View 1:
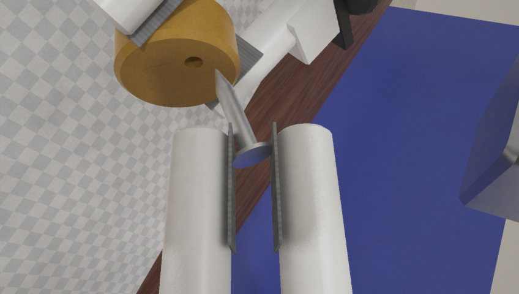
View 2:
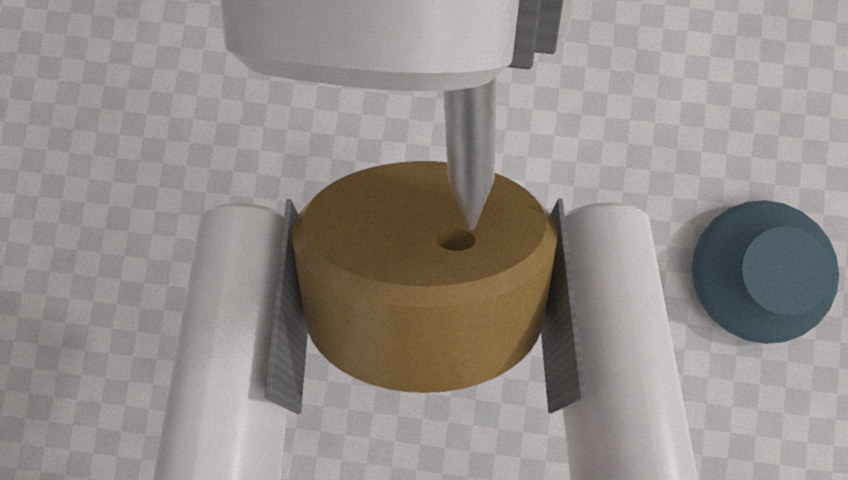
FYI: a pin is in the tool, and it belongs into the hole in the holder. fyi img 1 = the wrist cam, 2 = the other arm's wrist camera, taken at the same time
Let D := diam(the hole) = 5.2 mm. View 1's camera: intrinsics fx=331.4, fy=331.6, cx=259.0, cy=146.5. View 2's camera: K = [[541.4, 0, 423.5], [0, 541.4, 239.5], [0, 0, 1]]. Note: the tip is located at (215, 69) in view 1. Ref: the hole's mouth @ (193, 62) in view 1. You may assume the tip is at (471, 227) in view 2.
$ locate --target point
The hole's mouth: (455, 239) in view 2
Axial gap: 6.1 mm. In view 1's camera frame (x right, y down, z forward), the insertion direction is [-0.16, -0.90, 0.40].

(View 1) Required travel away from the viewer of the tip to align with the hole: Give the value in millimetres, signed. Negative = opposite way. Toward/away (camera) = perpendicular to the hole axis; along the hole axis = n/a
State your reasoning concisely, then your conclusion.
View 1: tip at (215, 69), hole at (193, 62)
View 2: tip at (471, 227), hole at (455, 239)
Let g be the gap along the axis, d the offset away from view 1's camera, and s the offset to the right in view 1
s ≈ 5.7 mm
In view 1 it looks 2.1 mm out along the axis: 0.78 g + 0.63 d - 0.02 s = 2.1
In view 2 it looks 1.8 mm across the axis (right is positive): -0.93 d - 0.36 s = 1.8
Solving: g = 6.2 mm, d = -4.1 mm
=> +4.1
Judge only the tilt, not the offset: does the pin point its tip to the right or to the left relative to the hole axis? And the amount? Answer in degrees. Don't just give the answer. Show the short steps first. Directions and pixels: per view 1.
Tip at (215, 69)
20 mm back along its center line: (242, 131)
If it were straight, that would be at (224, 136)
The difference has a component of 17.9 px to the right
At about 4.09 px/mm, that's 17.9 / 4.09 = 4.4 mm
Its back end leans asin(4.4 / 20) = 13° that way, so its tip points to the left
=> 13° left
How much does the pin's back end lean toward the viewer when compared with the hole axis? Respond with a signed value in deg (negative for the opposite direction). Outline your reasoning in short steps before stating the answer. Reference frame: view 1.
Tip at (215, 69)
20 mm back along its center line: (242, 131)
If it were straight, that would be at (224, 136)
The difference has a component of 0.7 px toward the viewer
At about 1.83 px/mm, that's 0.7 / 1.83 = 0.4 mm
Its back end leans asin(0.4 / 20) = 1° that way, so its tip points away from the viewer
=> +1
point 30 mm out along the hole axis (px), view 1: (203, 159)
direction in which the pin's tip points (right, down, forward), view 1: [-0.37, -0.85, 0.37]
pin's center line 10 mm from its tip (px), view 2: (470, 155)
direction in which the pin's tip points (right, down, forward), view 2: [0.07, 0.70, 0.71]
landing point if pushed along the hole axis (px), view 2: (469, 271)
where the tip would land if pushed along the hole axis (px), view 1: (213, 51)
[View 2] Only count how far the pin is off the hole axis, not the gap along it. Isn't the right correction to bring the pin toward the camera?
No
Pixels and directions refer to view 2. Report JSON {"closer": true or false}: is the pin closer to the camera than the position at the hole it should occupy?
{"closer": true}
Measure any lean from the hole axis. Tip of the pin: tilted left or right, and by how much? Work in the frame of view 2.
Right by 3°
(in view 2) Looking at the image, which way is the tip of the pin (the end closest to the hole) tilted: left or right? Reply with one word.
right
